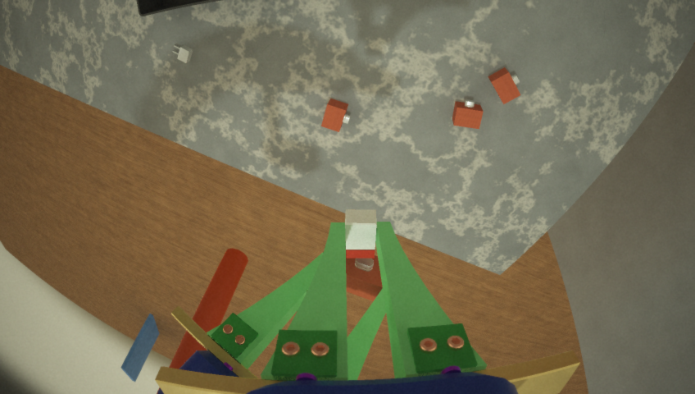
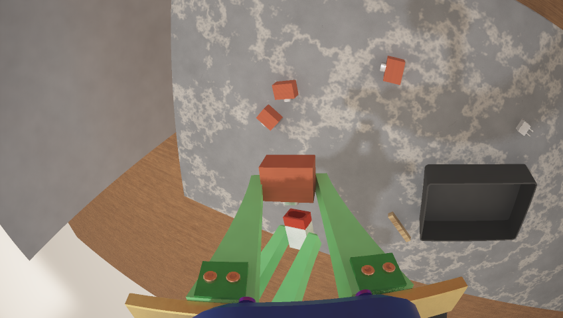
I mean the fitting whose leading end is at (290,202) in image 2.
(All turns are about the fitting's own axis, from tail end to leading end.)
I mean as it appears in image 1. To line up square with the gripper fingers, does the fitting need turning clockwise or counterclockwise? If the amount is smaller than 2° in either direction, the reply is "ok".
clockwise
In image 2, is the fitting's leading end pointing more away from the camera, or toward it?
away
